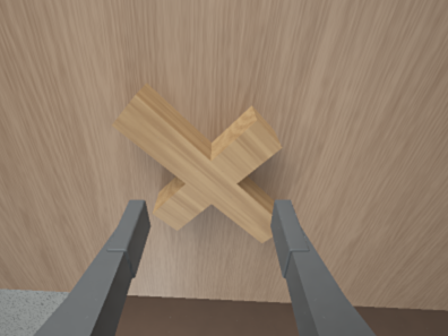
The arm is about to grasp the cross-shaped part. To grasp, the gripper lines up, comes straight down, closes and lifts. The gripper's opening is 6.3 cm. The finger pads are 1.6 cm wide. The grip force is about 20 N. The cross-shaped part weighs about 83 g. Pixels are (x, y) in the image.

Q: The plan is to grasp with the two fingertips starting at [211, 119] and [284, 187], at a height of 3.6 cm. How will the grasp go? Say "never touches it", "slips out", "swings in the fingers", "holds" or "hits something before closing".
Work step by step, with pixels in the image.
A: Way in: clear.
Between the pads: nothing. They close 0.8 cm short of it.
Answer: never touches it
